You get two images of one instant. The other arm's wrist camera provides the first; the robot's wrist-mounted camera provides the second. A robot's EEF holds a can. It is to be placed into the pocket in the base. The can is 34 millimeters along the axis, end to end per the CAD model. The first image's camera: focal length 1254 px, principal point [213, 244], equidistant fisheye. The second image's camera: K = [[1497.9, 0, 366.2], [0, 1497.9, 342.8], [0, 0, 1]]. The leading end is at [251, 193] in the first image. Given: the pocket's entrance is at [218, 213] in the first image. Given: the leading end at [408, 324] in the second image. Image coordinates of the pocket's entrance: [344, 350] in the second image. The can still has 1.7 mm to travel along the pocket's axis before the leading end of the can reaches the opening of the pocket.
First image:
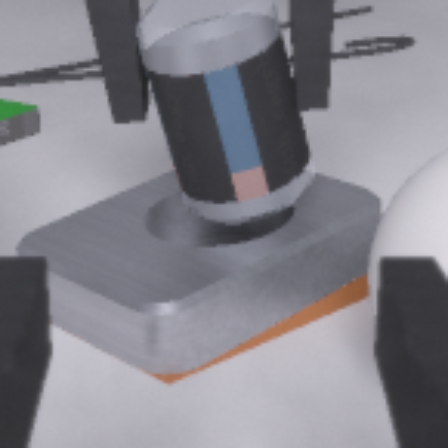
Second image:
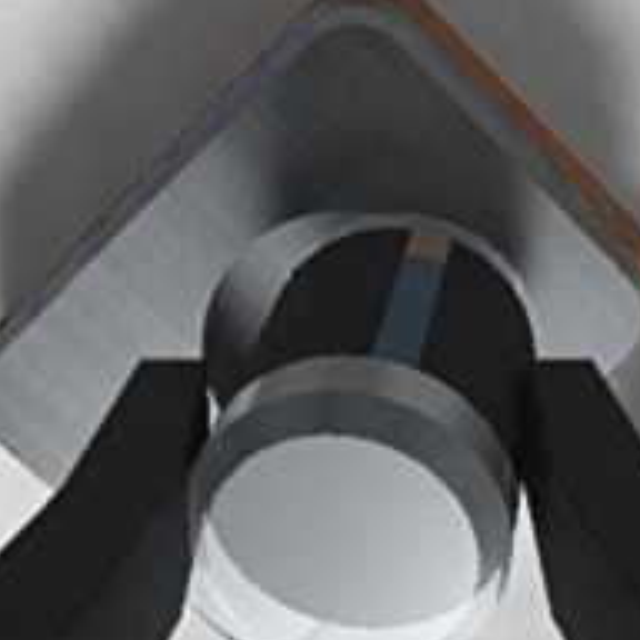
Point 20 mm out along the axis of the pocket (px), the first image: [206, 95]
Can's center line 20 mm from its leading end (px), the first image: [222, 83]
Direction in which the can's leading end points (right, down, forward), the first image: [0.24, 0.83, 0.51]
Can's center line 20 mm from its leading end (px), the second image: [372, 446]
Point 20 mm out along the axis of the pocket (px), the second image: [338, 447]
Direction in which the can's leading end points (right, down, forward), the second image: [0.15, -0.44, 0.88]
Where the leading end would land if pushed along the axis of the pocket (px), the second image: [408, 318]
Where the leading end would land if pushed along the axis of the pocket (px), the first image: [252, 203]
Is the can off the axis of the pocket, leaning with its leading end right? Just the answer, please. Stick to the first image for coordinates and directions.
Yes
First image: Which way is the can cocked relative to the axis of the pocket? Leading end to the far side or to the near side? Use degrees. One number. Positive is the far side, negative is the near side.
+6
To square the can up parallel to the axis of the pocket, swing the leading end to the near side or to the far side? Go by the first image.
Near side
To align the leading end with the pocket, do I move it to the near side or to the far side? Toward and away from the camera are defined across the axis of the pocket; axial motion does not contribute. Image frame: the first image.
Near side
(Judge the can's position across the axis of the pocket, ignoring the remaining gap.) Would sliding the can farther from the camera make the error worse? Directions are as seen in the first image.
Yes
